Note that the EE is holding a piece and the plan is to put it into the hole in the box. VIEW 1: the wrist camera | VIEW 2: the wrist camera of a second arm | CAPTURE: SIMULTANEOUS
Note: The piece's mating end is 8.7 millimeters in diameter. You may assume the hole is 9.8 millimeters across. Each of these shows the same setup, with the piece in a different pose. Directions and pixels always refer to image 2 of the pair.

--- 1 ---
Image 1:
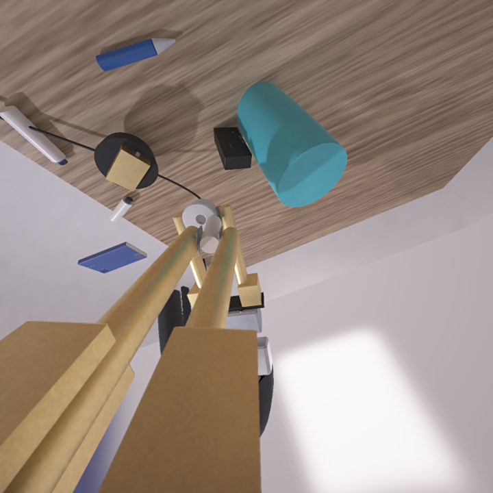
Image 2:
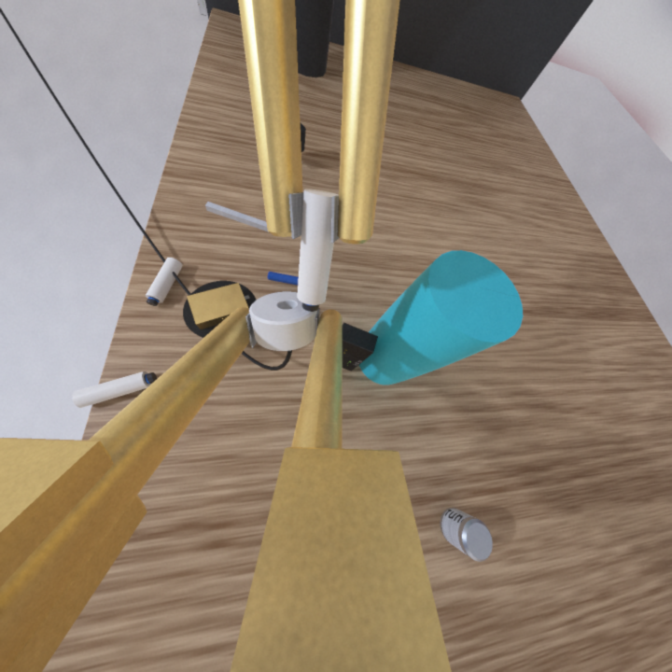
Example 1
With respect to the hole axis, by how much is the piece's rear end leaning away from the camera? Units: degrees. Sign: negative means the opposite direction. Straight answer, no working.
-3.6
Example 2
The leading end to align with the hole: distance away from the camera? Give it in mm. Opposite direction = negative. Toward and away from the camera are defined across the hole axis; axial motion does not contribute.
+5.5
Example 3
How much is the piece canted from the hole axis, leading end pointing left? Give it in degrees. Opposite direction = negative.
+7.0
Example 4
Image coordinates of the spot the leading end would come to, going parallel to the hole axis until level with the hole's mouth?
(310, 308)
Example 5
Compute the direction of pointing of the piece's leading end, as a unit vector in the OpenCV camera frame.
[-0.16, 0.78, 0.61]

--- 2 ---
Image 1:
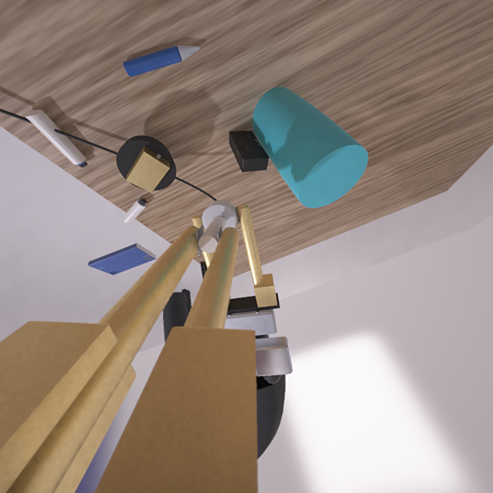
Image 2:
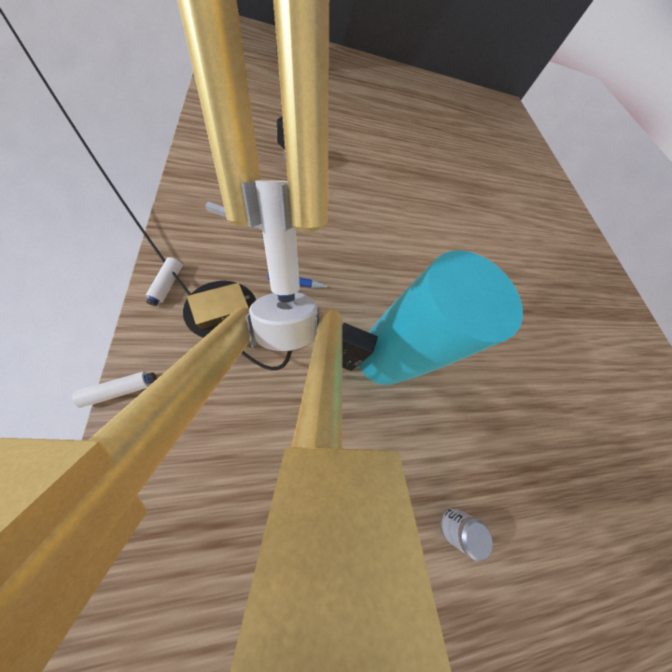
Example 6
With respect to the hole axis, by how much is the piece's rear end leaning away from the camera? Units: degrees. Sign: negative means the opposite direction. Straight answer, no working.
0.0
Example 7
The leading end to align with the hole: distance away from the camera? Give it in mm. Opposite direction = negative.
0.0
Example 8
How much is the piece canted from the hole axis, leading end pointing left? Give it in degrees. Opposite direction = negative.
0.0
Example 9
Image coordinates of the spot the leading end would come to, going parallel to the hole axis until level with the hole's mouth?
(287, 304)
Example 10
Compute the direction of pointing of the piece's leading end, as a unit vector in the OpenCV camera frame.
[-0.03, 0.81, 0.59]
